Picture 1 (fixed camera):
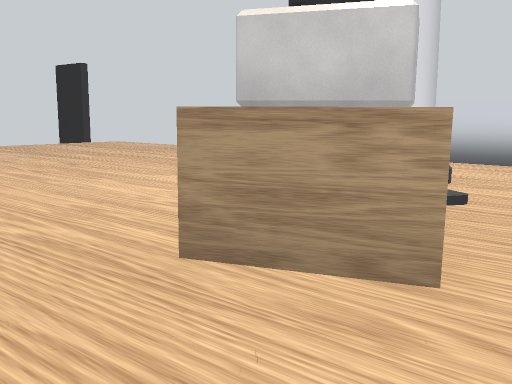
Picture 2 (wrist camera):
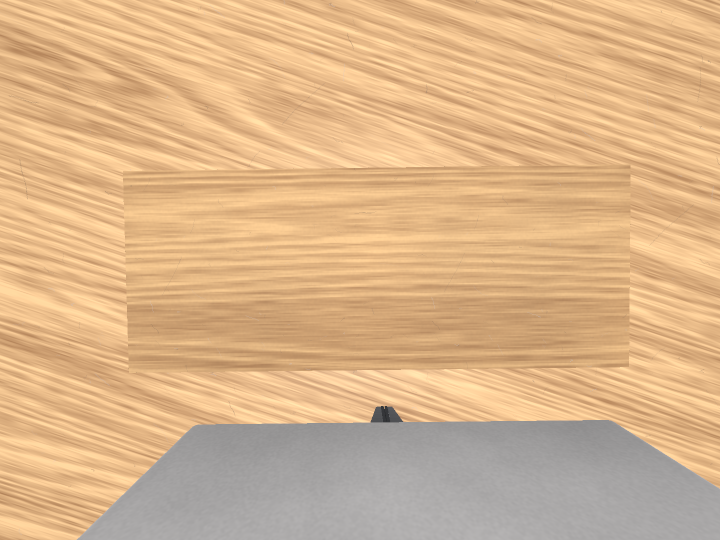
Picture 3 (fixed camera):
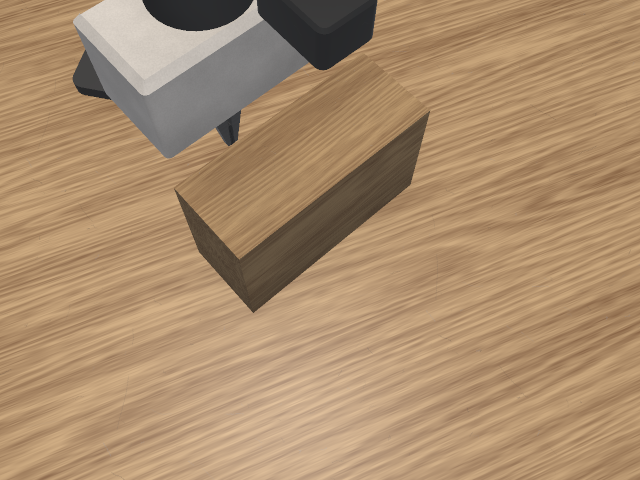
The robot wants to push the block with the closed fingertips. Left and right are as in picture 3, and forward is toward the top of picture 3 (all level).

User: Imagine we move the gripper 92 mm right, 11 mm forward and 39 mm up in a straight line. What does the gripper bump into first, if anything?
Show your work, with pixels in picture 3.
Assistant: Path of the gripper's tip: (231, 141) to (378, 91)
Height above the table: 15 mm to 54 mm
After 70 mm, a finger hits the block at (357, 56).
Answer: The block
